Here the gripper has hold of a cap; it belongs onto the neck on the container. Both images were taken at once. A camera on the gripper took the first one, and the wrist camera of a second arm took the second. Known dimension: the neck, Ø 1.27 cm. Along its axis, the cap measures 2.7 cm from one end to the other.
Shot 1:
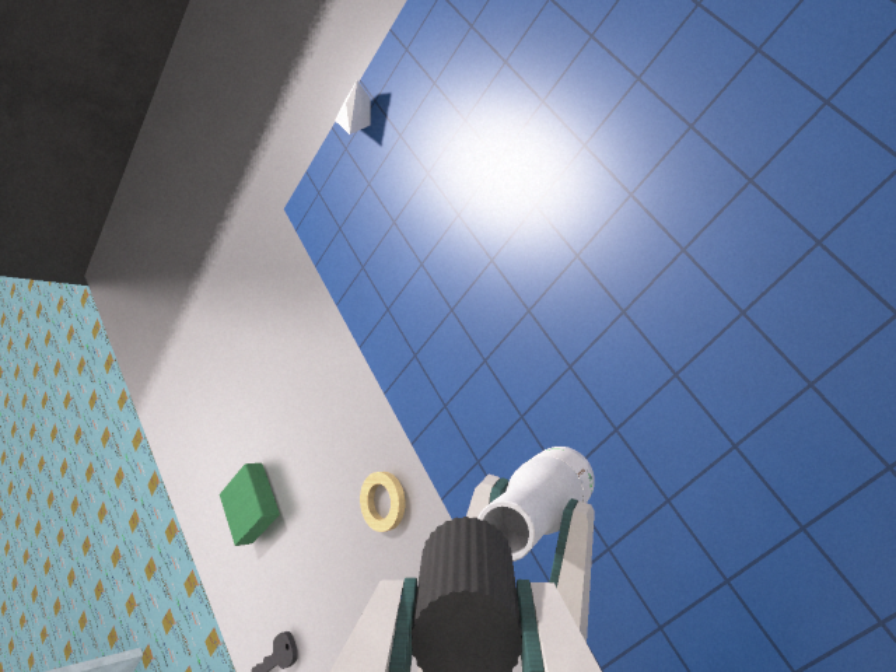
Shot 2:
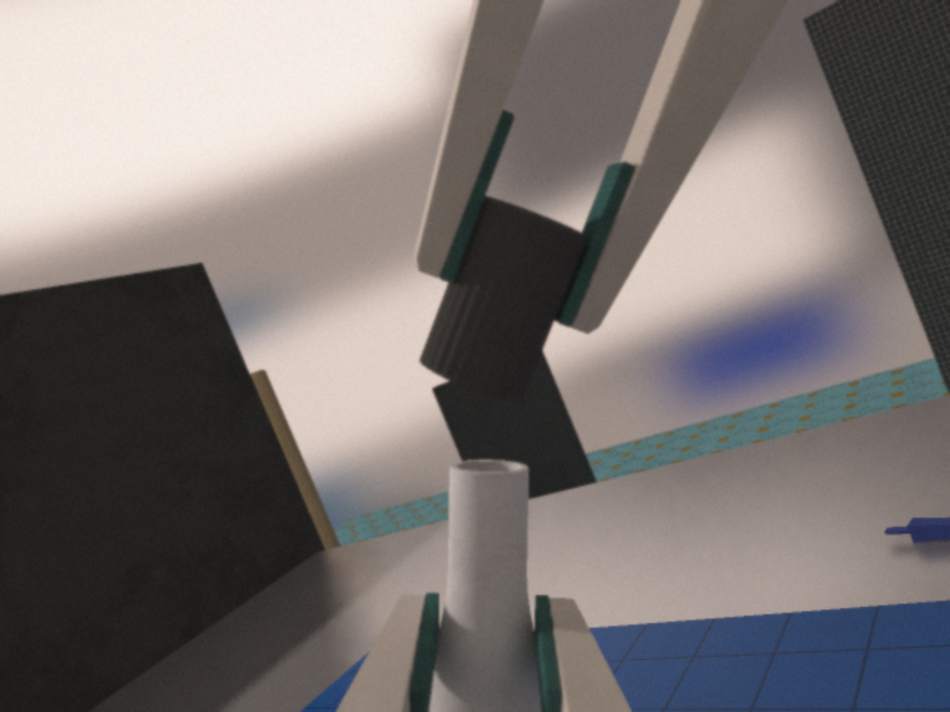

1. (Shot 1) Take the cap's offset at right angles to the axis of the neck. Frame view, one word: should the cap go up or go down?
up

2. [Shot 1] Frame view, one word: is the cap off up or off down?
down

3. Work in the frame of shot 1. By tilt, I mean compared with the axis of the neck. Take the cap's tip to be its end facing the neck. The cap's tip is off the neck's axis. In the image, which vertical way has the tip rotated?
Up

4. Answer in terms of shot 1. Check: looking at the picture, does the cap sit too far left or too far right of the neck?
Too far left

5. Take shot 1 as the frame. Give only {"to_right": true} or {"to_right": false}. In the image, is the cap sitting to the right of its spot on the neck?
{"to_right": false}

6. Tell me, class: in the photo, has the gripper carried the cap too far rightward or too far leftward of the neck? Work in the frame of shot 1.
It has carried it too far leftward.

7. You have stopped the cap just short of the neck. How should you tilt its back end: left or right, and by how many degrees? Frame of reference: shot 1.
Left, 18°

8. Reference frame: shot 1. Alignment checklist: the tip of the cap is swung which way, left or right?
left

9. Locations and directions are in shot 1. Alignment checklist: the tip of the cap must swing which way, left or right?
right
